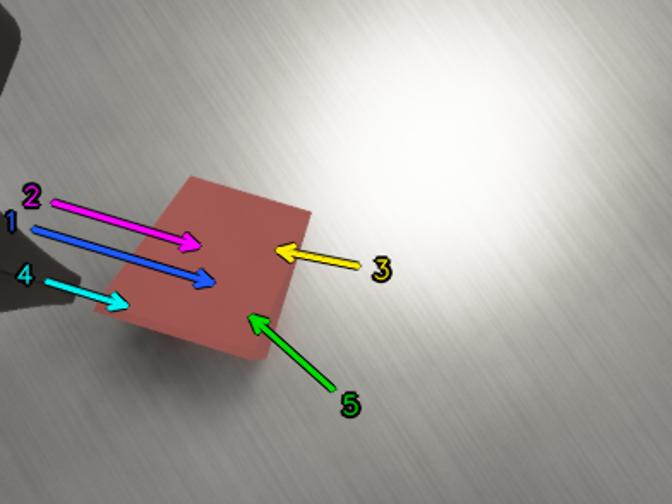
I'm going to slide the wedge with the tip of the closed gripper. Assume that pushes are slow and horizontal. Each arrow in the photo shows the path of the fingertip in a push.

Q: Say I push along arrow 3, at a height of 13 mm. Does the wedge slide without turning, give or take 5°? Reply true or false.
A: false
